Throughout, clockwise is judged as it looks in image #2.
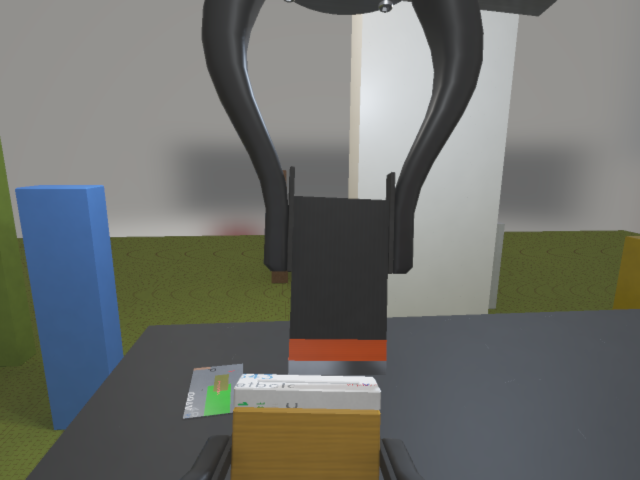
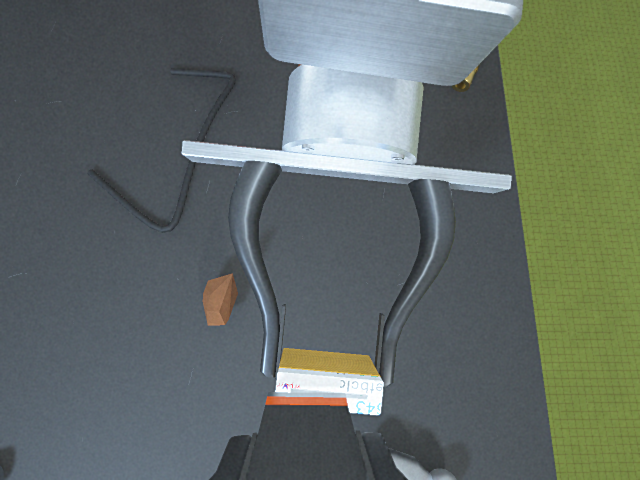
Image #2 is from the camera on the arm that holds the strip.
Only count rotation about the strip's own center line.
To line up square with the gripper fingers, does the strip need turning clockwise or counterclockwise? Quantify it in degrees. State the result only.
1.8° counterclockwise
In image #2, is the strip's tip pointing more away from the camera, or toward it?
away
